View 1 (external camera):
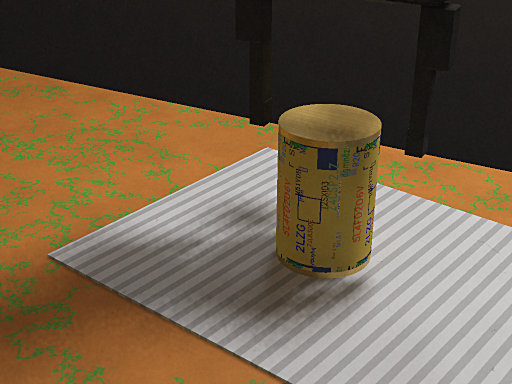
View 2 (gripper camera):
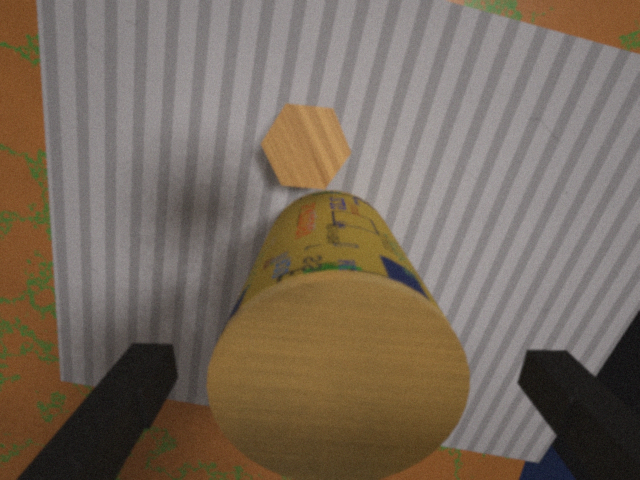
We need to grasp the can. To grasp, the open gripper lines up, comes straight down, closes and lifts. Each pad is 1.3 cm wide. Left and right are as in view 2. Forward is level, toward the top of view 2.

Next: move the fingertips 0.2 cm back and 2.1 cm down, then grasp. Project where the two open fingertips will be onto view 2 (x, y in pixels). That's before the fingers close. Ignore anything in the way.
[199, 326] and [486, 331]

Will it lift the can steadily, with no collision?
Yes.
